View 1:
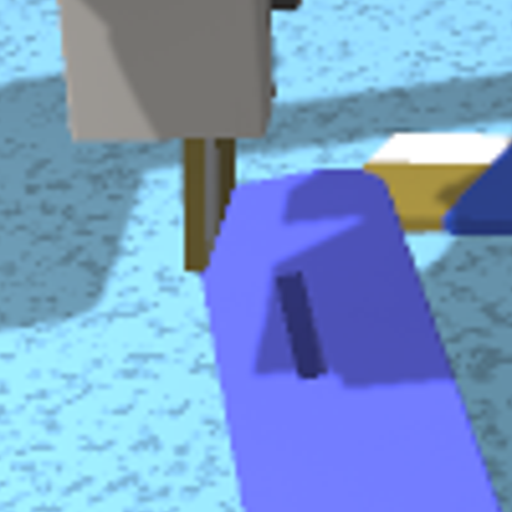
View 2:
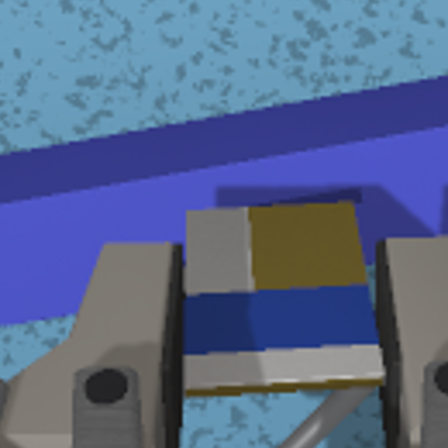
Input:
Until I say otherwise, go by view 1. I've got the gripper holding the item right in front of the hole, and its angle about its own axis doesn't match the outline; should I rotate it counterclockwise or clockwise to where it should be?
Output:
Rotate it 11° counterclockwise.

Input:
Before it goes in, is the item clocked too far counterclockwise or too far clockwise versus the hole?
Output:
clockwise

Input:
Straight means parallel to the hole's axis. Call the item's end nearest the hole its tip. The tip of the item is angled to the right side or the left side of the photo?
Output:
It is angled to the left side.

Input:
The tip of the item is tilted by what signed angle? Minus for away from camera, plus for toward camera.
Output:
+3°

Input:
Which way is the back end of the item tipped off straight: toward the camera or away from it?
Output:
The back end is tipped away from the camera.

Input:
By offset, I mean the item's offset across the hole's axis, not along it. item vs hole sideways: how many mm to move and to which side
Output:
7 mm, right

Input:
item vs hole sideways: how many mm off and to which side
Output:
7 mm, left

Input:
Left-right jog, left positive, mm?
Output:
-7 mm
